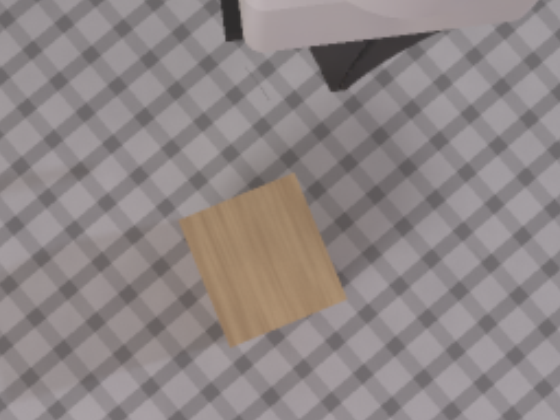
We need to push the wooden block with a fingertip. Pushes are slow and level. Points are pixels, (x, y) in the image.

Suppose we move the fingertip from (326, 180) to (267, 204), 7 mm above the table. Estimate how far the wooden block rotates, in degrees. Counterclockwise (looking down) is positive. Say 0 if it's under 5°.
31
